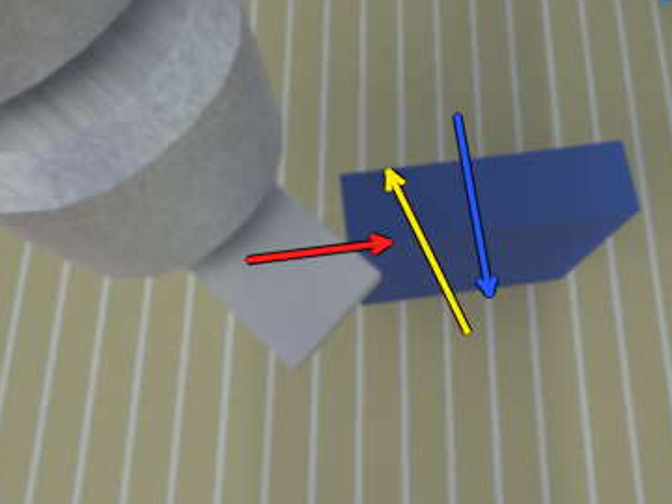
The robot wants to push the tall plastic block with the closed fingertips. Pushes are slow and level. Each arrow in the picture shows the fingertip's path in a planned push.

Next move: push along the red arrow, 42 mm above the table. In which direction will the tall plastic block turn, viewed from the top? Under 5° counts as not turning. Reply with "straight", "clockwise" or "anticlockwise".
straight

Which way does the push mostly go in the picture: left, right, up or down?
right

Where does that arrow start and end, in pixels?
From (249, 260) to (388, 242)
